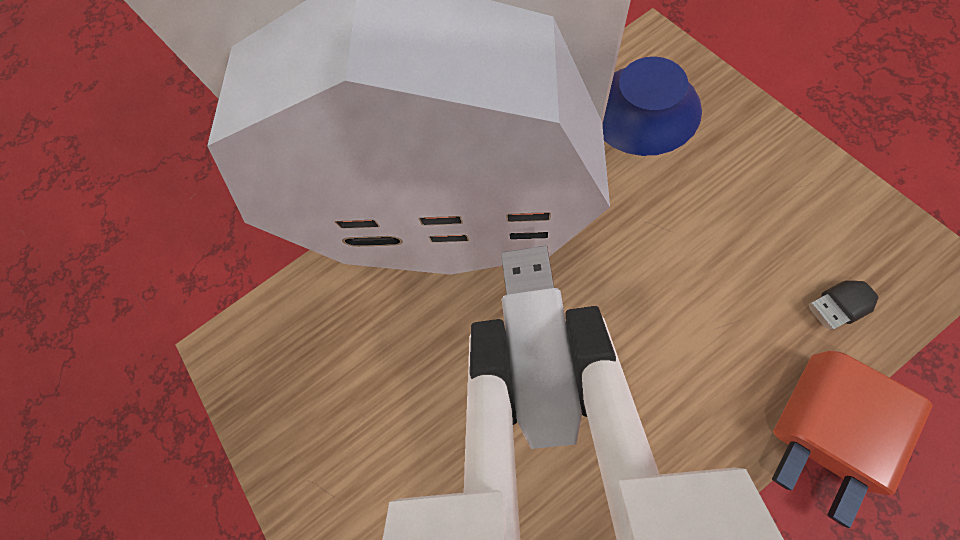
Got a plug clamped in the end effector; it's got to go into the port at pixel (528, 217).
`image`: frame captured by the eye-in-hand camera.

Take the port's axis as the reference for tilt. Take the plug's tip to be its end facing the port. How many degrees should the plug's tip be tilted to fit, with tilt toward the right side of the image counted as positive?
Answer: 6.7°

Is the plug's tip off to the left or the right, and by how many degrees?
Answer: The left, 6.7°

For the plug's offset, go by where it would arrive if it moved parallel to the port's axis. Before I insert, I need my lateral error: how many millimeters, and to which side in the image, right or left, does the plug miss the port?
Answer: 1.4 mm, left

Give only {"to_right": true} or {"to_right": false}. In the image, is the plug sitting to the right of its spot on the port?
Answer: {"to_right": false}

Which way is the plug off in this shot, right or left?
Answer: It's off to the left.

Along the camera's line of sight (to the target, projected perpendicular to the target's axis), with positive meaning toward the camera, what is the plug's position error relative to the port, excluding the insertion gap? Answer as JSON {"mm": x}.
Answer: {"mm": 15.1}

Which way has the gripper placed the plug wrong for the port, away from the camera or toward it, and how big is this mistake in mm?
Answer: Toward the camera, 15.1 mm.

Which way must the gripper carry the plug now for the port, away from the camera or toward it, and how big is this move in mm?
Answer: Away from the camera, 15.1 mm.
